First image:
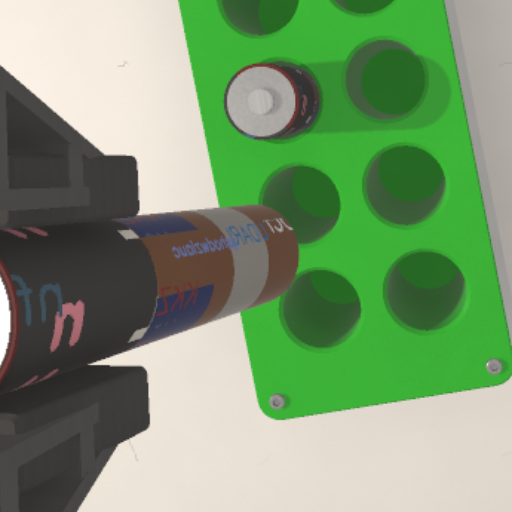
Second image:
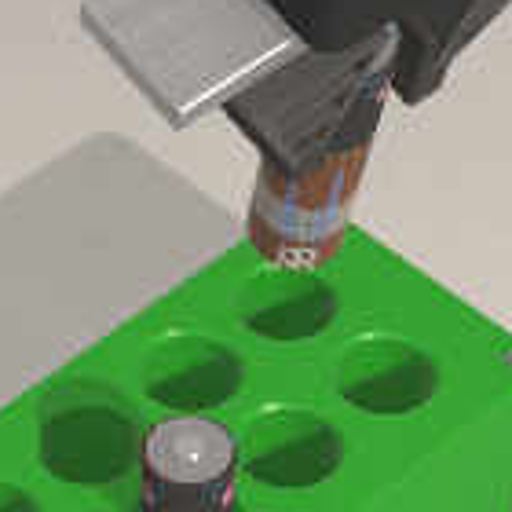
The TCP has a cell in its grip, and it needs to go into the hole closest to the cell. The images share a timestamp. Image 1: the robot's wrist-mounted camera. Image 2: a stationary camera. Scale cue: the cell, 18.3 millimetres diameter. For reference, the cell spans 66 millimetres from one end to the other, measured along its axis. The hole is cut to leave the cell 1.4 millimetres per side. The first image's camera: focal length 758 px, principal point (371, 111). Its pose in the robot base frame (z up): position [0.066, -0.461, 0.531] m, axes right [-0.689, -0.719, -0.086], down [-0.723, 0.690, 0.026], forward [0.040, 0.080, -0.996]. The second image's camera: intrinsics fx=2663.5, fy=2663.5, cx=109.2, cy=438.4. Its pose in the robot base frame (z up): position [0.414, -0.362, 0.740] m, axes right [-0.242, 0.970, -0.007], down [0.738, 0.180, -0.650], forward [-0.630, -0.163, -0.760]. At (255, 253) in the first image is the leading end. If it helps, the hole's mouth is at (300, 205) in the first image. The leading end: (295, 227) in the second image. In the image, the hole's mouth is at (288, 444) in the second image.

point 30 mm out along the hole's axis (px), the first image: (277, 225)
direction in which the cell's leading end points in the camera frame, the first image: [0.36, 0.07, 0.93]
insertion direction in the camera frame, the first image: [0.09, -0.03, 1.00]
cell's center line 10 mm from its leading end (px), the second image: (302, 200)
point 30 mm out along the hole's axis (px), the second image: (295, 343)
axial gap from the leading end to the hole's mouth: 59.6 mm
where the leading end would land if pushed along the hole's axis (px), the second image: (281, 437)
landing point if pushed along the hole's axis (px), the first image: (309, 205)
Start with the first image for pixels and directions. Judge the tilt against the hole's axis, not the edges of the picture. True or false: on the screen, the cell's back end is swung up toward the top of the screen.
True
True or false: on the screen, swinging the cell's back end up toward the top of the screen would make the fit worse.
True
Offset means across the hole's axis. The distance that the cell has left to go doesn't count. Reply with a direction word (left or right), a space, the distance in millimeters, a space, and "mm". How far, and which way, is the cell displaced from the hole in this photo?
right 2.3 mm
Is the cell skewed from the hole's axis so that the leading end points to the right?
yes
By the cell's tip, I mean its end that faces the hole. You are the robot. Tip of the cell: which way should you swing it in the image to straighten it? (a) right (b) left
b
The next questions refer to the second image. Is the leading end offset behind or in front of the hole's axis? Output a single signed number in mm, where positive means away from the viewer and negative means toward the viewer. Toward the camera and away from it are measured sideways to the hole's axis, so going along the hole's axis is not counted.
1.8
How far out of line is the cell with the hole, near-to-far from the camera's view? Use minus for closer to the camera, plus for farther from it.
+1.8 mm
